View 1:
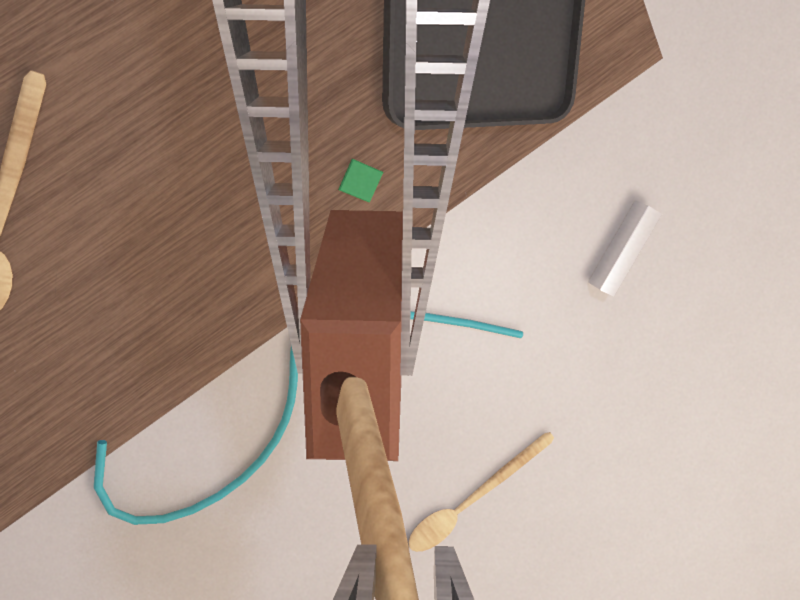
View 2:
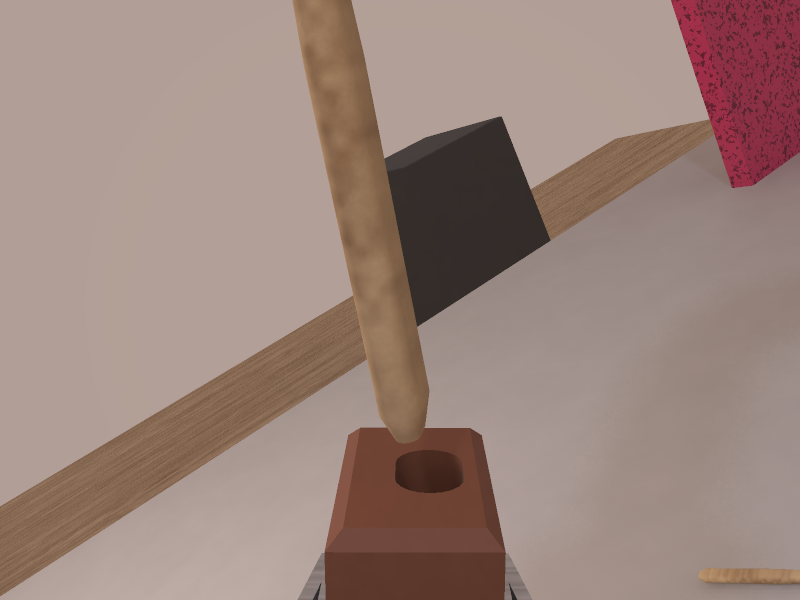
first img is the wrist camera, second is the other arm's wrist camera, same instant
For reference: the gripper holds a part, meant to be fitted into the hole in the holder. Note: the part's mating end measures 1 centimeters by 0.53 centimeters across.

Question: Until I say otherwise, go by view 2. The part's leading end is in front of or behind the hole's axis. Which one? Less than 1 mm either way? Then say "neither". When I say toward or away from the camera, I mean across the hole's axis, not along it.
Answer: in front
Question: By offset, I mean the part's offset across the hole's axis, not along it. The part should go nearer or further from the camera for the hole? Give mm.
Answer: Further, 7.9 mm.
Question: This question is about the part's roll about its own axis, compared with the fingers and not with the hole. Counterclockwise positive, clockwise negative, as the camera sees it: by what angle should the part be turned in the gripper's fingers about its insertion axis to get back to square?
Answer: 12.3°
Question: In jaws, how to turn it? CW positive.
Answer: -12.3°
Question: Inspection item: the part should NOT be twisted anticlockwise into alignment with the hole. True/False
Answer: False
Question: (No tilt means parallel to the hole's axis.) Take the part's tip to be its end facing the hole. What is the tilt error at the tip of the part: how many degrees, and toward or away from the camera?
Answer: 4.1° away from the camera
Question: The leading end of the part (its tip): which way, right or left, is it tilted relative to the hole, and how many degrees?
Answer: Right, 10.4°
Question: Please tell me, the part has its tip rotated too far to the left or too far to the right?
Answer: Too far to the right.
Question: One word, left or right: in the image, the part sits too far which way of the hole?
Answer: left
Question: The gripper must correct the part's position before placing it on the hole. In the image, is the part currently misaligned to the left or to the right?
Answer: To the left
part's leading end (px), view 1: [349, 390]
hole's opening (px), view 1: [341, 399]
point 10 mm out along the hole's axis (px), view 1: [337, 425]
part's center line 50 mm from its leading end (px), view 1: [385, 547]
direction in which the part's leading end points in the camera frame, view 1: [-0.17, -0.38, 0.91]
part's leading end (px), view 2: [410, 431]
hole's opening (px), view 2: [429, 470]
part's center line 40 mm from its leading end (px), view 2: [345, 112]
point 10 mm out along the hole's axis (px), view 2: [429, 401]
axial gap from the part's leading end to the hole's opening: 8.7 mm
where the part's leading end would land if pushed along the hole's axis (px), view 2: [410, 495]
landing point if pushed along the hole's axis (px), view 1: [352, 368]
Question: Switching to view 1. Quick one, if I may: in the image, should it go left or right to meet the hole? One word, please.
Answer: left
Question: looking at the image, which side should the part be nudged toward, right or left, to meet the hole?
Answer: left
